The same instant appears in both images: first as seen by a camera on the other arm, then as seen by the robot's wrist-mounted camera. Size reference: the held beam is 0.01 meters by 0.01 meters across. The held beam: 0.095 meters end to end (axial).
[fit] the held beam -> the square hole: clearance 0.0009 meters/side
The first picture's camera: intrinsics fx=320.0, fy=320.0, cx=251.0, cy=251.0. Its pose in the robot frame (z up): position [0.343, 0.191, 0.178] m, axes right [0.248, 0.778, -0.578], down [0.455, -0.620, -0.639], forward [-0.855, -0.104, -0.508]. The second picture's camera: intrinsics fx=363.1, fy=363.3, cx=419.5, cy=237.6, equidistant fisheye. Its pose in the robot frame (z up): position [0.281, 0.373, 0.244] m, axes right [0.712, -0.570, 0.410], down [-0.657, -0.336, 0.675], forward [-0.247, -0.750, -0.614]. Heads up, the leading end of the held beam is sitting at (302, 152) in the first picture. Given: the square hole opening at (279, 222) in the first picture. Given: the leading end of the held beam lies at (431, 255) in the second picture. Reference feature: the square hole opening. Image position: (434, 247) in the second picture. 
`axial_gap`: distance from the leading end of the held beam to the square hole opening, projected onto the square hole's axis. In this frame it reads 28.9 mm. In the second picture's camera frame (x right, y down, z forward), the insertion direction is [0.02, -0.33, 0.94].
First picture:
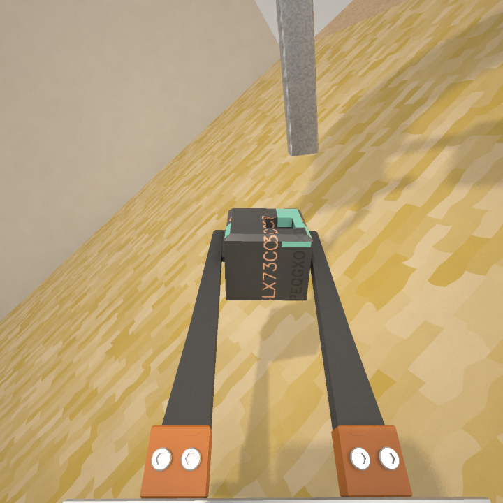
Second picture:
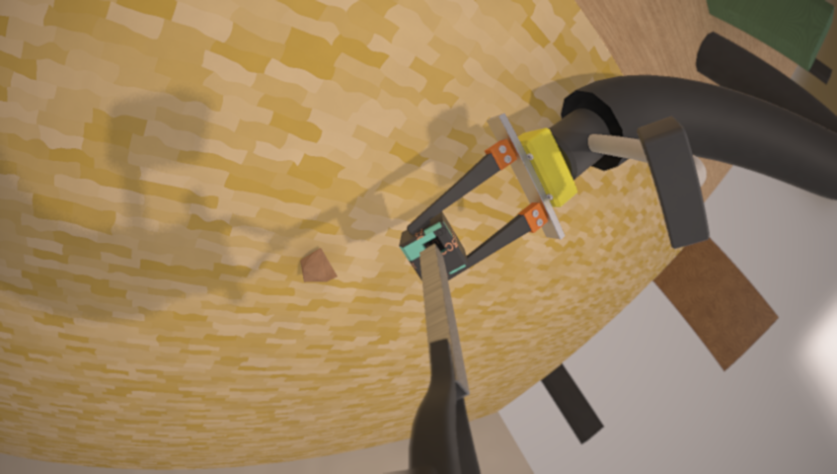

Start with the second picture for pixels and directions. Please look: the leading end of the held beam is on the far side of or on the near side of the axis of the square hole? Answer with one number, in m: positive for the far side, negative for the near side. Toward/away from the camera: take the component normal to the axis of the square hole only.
-0.0067
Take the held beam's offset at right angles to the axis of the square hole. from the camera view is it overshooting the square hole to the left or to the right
to the left
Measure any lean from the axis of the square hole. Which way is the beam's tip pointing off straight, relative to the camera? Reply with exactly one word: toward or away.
toward
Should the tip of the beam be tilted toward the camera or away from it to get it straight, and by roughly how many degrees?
Away from the camera, 8°
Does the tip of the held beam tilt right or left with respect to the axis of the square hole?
Left
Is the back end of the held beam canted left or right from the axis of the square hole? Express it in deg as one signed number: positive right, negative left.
+3
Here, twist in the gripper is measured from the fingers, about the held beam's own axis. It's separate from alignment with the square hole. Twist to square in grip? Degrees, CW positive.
+14°
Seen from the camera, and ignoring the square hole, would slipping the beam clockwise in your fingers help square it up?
Yes
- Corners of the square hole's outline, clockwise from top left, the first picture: (265, 217), (292, 217), (295, 228), (266, 228)
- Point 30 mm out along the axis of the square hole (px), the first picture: (284, 148)
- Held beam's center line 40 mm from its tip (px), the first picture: (295, 21)
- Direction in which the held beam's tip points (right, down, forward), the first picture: [0.13, 0.88, 0.45]
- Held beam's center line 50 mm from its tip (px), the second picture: (439, 311)
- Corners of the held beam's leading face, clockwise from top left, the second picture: (419, 252), (434, 243), (443, 257), (428, 265)
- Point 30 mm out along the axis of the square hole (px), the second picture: (435, 266)
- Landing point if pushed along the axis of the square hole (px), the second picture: (431, 237)
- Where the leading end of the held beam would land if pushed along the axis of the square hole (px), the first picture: (296, 224)
